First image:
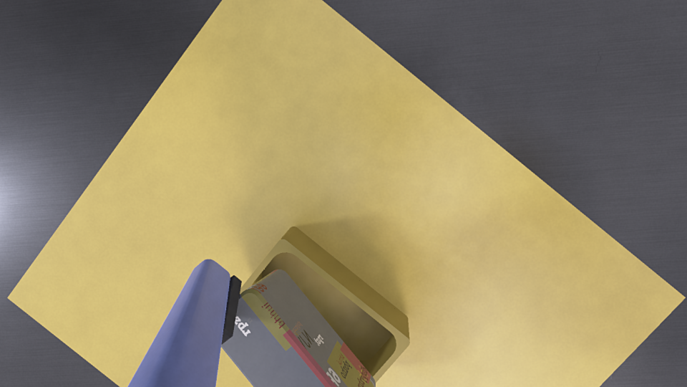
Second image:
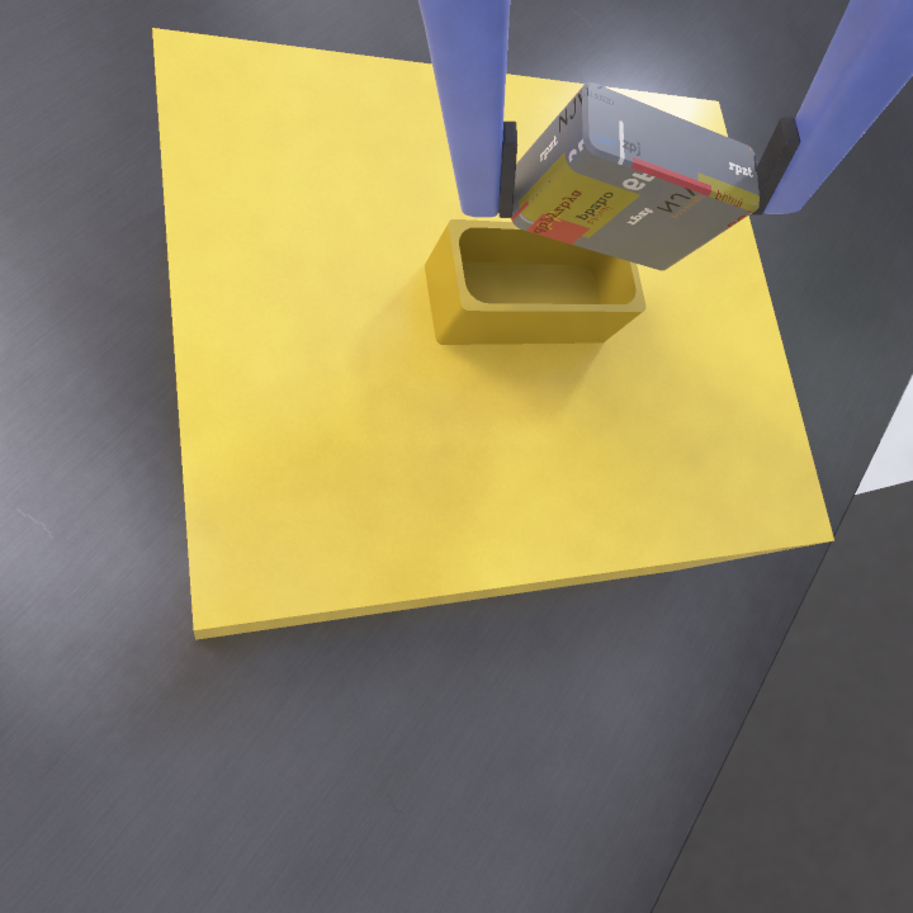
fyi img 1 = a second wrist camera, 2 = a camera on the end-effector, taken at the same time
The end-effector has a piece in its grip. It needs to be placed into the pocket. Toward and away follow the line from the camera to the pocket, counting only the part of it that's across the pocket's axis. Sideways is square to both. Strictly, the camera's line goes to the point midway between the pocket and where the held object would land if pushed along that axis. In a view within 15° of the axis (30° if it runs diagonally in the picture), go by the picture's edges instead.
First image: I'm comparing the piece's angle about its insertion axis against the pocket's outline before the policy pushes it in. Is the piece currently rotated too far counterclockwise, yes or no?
No.

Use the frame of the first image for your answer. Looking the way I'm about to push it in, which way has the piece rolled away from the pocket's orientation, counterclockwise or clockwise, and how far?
Clockwise, 10°.

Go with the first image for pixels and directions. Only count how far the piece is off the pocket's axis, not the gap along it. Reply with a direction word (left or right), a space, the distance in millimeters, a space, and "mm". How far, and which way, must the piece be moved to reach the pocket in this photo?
right 1.4 mm

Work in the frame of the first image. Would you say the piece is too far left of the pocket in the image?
Yes

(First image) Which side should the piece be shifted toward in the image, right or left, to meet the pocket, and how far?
Right, 1.4 mm

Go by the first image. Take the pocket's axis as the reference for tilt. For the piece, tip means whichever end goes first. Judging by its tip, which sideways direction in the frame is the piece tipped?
Right

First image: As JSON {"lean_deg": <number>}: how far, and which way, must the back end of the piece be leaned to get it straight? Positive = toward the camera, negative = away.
{"lean_deg": -4}

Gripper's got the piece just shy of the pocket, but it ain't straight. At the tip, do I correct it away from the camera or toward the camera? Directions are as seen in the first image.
Toward

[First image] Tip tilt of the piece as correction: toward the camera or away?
As correction, the tip should be tilted 4° toward the camera.
